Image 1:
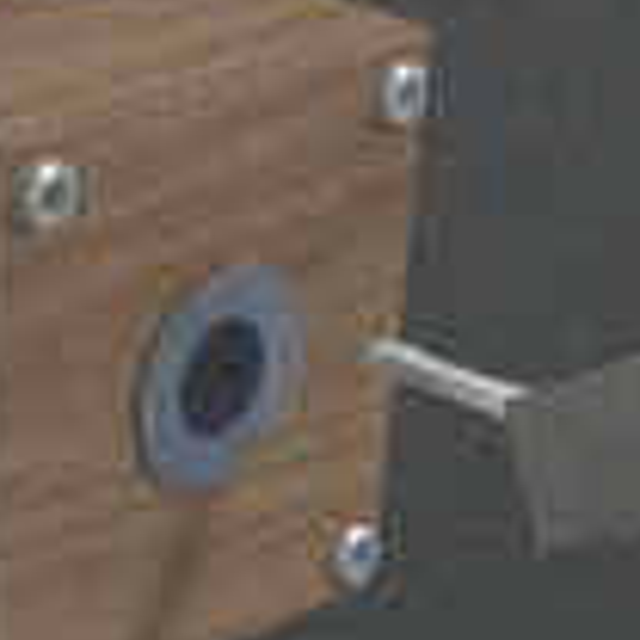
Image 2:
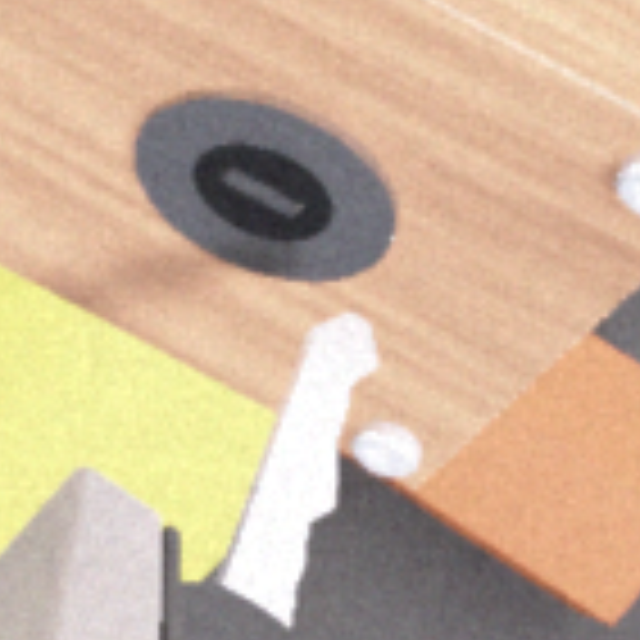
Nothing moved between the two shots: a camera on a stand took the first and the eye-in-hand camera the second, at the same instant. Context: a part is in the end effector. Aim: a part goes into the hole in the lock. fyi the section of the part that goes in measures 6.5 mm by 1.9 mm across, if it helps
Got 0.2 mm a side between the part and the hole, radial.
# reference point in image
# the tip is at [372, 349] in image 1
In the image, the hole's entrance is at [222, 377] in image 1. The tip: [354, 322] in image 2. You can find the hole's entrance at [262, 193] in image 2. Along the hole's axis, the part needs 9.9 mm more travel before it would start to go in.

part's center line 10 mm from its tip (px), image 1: [453, 380]
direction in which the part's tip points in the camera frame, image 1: [-0.88, -0.32, 0.36]
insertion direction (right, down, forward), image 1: [-0.88, -0.33, 0.35]
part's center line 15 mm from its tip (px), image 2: [301, 474]
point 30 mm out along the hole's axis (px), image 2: [145, 484]
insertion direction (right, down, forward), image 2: [0.36, -0.67, 0.65]
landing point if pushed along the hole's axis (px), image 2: [387, 230]
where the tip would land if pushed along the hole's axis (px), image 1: [293, 318]
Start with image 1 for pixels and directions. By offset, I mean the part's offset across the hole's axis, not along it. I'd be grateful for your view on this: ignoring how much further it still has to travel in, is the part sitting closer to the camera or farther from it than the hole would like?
farther
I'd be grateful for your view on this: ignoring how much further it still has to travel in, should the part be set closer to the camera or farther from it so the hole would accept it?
closer
